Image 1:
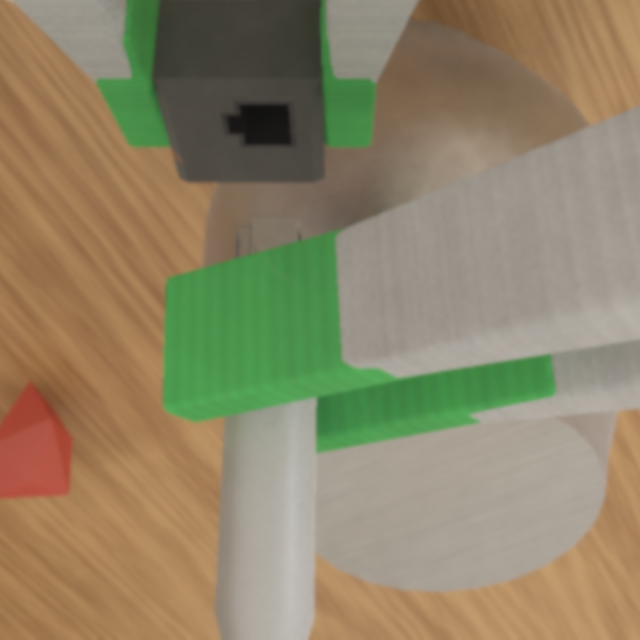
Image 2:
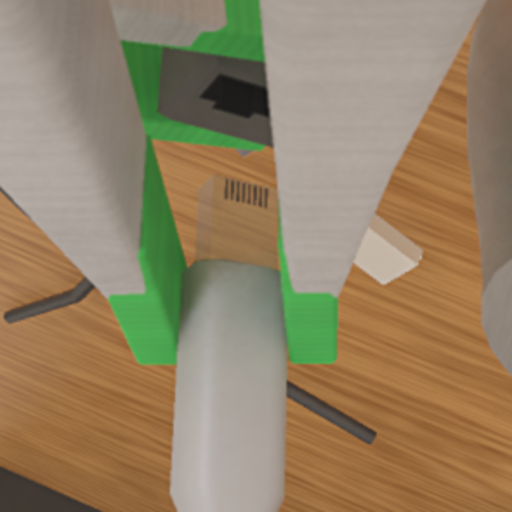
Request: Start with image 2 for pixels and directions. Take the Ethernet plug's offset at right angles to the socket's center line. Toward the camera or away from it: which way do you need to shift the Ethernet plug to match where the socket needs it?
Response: Away
